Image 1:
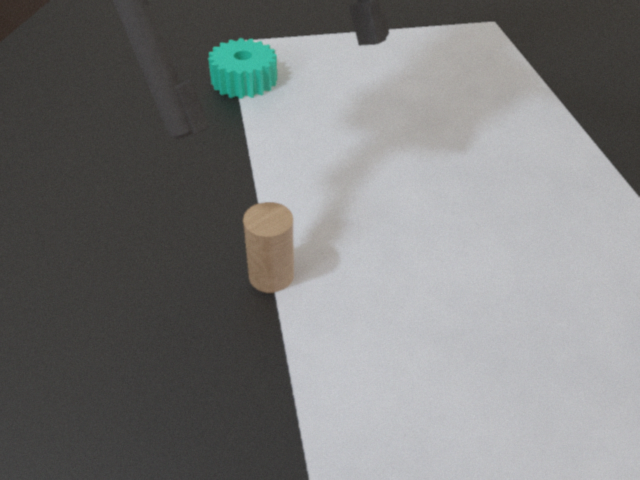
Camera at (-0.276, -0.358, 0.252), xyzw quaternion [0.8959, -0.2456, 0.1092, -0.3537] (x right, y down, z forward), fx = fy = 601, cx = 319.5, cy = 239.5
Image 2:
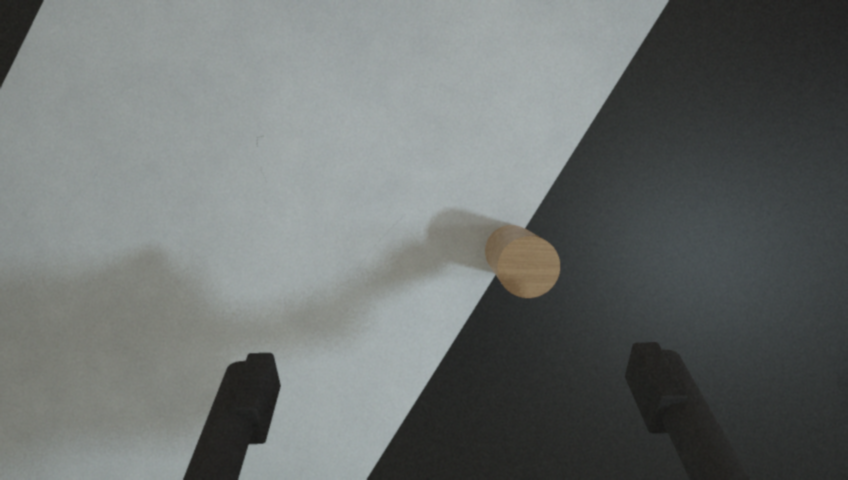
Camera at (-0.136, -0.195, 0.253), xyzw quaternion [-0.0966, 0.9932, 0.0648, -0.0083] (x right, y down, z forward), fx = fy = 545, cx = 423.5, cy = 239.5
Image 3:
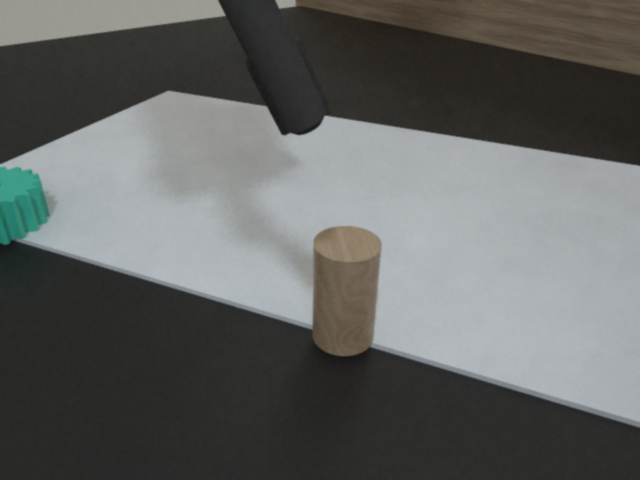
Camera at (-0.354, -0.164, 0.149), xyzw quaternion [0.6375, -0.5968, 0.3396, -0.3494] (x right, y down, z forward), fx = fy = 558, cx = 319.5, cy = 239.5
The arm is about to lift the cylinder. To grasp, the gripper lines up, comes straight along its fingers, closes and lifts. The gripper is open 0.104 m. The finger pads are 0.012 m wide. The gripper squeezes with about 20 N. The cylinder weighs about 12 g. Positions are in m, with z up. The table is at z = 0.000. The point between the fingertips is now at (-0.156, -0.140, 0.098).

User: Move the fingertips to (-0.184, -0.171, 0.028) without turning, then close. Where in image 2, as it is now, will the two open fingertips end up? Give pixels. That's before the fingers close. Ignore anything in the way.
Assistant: (400, 252) and (648, 245)

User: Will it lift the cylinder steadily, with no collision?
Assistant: Yes.

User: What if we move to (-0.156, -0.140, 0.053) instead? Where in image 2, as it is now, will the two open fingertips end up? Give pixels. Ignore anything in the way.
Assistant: (308, 326) and (583, 318)

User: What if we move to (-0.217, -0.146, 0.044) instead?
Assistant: (469, 335) and (731, 328)
